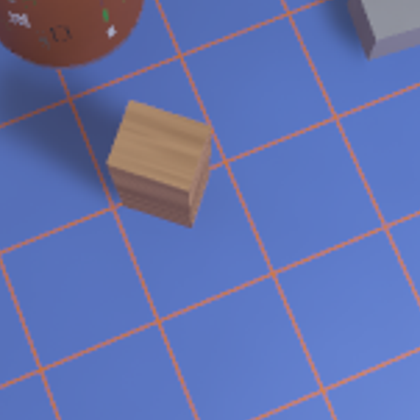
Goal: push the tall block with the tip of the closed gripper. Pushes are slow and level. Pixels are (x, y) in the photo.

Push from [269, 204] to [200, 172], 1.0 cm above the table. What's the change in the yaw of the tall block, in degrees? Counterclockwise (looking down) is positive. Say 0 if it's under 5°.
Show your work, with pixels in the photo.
In the photo, it goes mostly left.
The center of mass is at [163, 169]. Projected to the push's height, it's at [166, 185].
The push's line passes above the center of mass.
Pushing left, above the center of mass, turns it counterclockwise.
Answer: 37
